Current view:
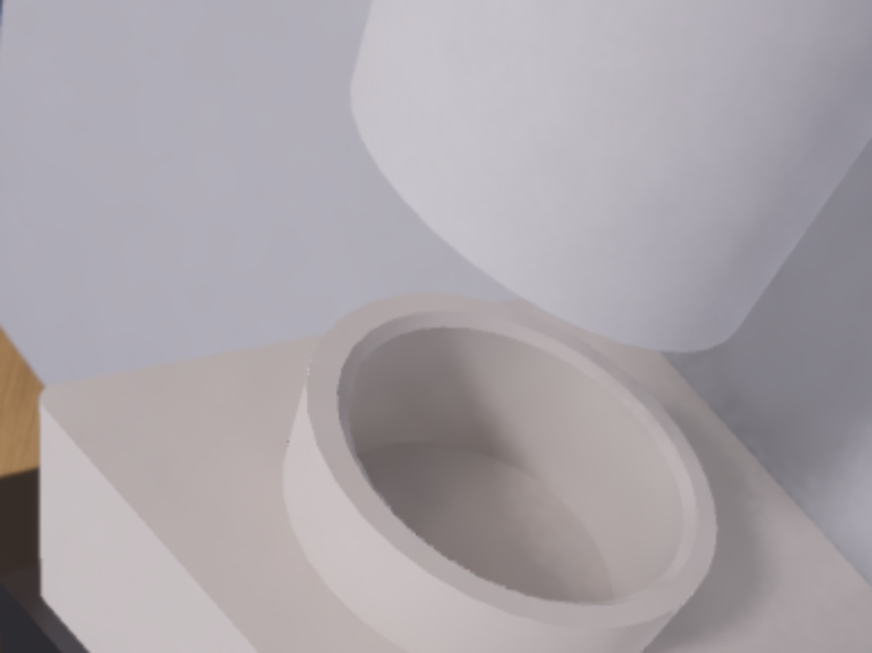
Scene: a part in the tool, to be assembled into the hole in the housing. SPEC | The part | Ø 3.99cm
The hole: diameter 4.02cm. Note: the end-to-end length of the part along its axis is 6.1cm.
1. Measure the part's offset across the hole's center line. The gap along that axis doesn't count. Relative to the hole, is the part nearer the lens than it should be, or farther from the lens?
Farther
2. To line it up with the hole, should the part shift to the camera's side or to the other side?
the camera's side
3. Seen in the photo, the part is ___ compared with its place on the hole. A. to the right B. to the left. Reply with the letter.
B
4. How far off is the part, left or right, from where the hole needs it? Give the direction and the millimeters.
8 mm left
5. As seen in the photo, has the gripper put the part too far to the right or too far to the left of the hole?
It has put it too far to the left.
